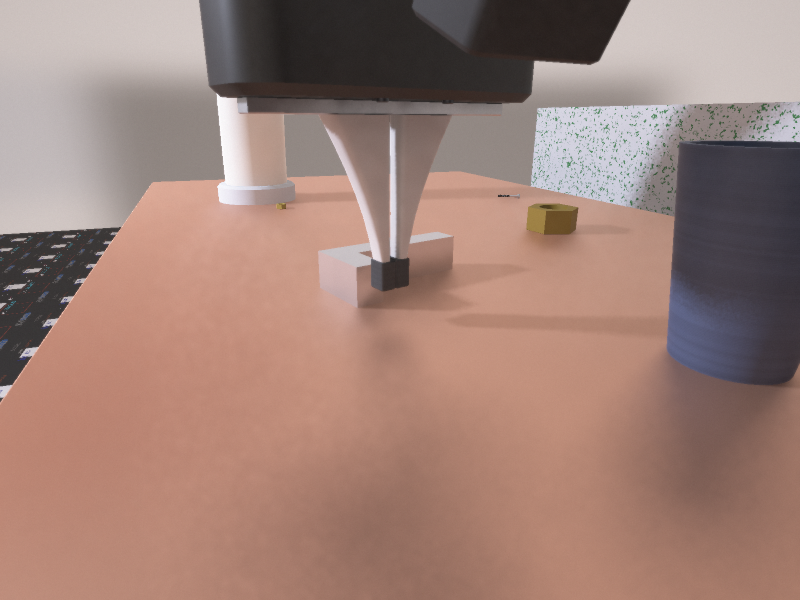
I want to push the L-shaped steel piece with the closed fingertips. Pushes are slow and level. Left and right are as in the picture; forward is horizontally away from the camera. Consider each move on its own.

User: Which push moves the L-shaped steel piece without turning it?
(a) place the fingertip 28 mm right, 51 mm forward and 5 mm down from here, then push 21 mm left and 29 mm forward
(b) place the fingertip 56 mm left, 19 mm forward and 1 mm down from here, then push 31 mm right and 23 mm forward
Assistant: (b)

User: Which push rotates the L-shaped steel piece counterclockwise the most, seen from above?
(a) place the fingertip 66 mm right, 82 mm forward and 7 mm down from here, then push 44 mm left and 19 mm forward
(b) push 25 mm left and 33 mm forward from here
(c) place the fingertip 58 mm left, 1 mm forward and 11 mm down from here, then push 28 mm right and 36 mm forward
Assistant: (a)

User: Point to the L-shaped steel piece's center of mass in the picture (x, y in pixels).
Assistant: [383, 264]

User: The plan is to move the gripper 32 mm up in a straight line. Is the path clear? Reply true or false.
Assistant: true

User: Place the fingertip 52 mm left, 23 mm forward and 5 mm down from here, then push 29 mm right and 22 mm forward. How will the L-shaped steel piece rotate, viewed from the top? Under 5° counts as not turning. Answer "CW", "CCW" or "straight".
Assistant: straight

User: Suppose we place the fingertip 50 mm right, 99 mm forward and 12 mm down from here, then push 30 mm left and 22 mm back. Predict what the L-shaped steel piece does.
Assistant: It slides along with almost no turn.

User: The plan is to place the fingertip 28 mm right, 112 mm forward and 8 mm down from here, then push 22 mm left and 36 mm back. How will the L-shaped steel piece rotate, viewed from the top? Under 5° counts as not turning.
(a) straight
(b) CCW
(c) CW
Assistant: c

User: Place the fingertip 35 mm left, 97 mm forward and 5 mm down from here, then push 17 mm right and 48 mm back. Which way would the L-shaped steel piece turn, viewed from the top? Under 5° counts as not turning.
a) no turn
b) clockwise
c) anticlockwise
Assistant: c

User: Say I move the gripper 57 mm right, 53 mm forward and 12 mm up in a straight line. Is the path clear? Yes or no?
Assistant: Yes

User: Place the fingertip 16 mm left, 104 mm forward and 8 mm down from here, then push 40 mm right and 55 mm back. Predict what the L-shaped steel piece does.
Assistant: It slides, and turns clockwise by about 45° (seen from above).

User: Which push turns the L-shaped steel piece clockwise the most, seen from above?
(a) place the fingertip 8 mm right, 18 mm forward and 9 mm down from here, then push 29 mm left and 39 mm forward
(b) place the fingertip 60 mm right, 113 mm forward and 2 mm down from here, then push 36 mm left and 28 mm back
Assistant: (a)
